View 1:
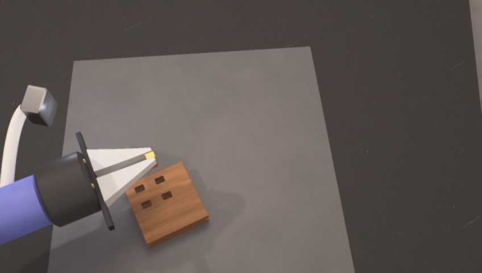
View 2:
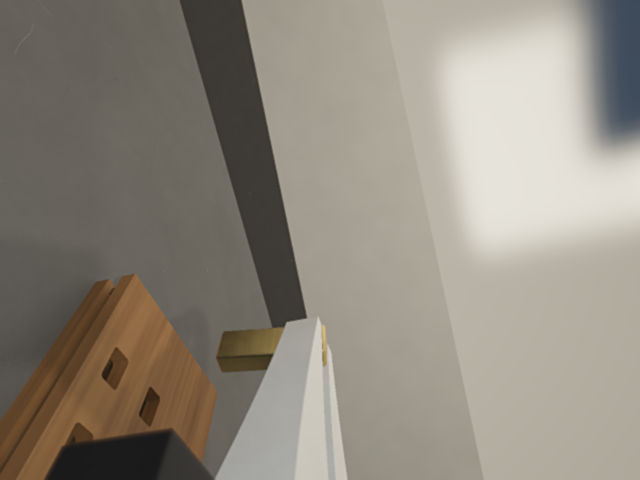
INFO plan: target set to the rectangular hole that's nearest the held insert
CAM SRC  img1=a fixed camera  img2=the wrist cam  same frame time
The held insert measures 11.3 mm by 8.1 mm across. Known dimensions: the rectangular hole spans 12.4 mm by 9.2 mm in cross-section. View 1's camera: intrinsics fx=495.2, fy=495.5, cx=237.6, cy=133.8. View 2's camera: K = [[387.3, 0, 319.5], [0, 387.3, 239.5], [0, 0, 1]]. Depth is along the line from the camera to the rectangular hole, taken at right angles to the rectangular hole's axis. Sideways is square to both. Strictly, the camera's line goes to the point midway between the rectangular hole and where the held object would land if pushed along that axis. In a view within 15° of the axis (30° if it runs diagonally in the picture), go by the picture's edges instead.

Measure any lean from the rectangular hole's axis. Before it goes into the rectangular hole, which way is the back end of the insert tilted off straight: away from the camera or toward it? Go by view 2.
The back end is tilted 6° away from the camera.
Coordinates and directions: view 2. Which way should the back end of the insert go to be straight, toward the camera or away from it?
Toward the camera, by 6°.
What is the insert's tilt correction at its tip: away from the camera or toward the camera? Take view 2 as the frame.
The tip needs 6° away from the camera.
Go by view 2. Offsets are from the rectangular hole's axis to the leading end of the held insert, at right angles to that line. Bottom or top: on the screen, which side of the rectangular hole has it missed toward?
bottom
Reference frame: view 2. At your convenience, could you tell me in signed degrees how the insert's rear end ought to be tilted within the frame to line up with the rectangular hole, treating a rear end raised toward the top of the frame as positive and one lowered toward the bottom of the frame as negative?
+6°
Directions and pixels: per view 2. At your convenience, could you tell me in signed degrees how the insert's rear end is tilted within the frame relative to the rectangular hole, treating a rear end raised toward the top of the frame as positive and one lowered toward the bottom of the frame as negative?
-6°
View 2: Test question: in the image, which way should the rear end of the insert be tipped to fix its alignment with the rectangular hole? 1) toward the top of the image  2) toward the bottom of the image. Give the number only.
1
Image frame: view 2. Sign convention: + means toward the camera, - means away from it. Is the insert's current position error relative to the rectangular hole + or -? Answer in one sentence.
The error is +.
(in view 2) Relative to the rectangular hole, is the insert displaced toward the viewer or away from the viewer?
Toward the viewer
